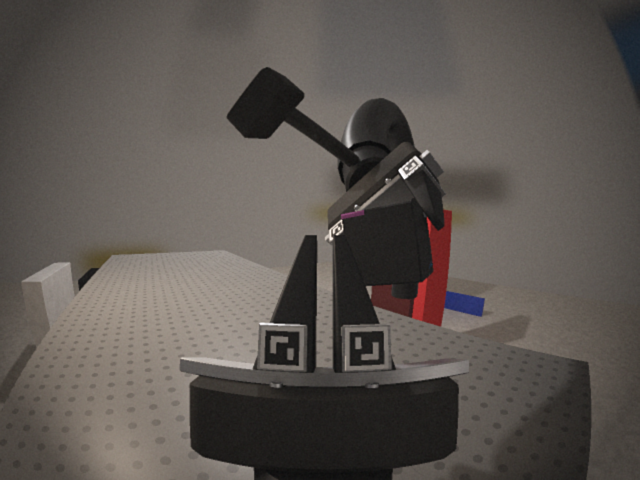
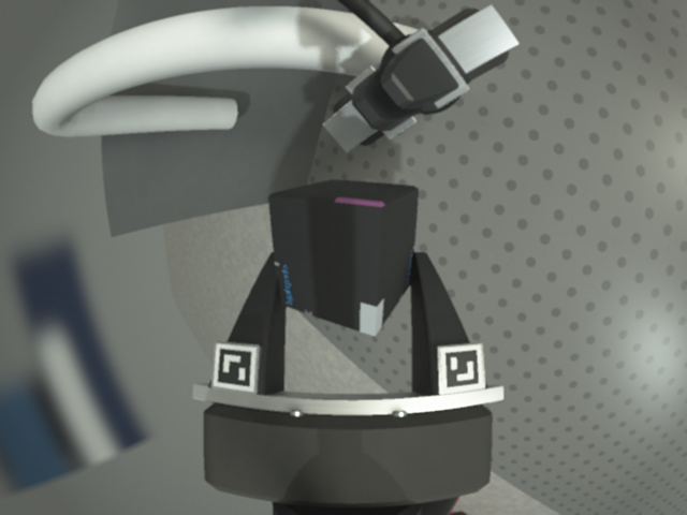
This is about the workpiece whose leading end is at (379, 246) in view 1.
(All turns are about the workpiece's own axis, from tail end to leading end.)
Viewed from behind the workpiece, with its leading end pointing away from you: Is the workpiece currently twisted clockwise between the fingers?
No
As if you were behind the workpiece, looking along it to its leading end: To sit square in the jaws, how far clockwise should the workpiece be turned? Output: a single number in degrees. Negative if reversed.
28
